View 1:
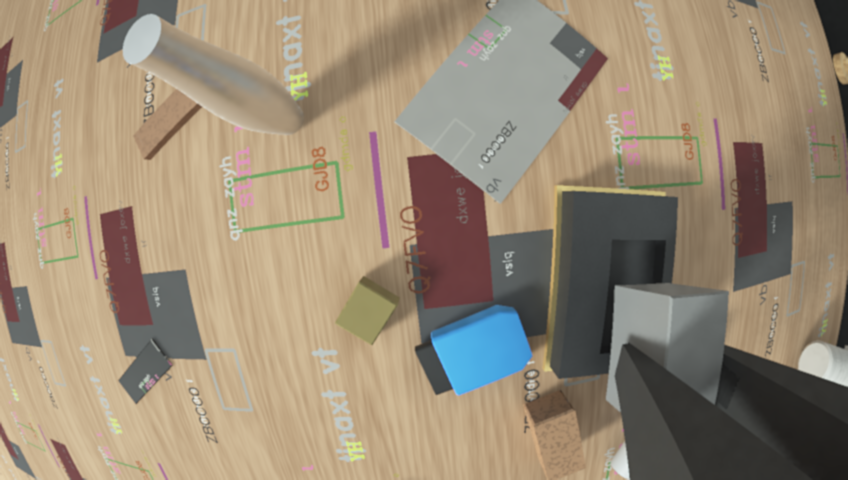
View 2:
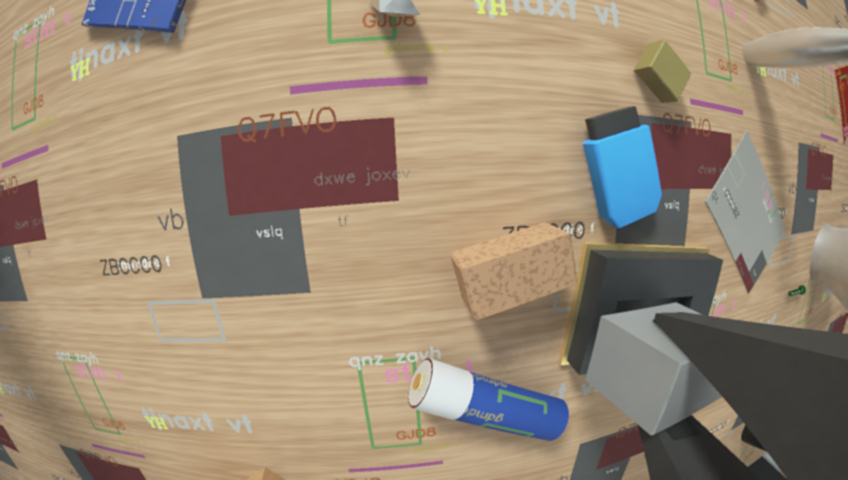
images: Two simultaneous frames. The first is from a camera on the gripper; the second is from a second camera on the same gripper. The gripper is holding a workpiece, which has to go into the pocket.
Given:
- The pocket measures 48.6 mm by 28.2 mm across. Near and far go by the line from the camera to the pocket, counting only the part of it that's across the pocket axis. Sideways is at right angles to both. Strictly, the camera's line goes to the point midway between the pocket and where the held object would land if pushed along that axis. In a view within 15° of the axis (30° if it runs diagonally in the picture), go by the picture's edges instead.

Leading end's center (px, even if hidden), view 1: (638, 341)
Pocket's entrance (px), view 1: (635, 297)
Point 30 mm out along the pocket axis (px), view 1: (676, 318)
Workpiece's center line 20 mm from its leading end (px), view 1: (664, 353)
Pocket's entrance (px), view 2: (650, 327)
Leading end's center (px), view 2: (633, 339)
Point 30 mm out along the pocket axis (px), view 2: (694, 359)
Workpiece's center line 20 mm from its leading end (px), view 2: (668, 360)
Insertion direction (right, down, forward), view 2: [-0.12, -0.24, 0.96]
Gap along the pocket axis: 7.9 mm
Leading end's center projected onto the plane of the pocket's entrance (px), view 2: (623, 330)
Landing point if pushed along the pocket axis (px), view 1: (629, 335)
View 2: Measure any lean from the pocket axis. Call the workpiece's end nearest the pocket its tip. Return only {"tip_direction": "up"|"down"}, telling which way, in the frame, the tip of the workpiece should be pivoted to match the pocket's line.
{"tip_direction": "up"}
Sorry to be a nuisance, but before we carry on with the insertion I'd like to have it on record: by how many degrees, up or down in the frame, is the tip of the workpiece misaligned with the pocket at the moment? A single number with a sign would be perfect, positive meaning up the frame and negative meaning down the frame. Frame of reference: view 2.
-5°
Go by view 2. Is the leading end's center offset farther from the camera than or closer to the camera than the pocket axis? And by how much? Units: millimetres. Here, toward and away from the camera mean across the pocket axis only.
14.6 mm closer
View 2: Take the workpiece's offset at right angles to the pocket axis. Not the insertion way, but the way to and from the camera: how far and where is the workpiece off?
14.6 mm too close to the camera
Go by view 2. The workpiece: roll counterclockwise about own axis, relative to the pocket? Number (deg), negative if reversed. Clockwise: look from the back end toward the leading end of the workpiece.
0
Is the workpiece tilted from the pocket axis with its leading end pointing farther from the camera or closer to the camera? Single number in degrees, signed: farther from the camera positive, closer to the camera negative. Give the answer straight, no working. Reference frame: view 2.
-6
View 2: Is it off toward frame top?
No
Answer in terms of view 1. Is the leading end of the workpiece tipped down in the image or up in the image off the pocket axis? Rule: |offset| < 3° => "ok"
Down
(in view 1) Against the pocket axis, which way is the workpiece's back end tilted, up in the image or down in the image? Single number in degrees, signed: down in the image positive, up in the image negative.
-6
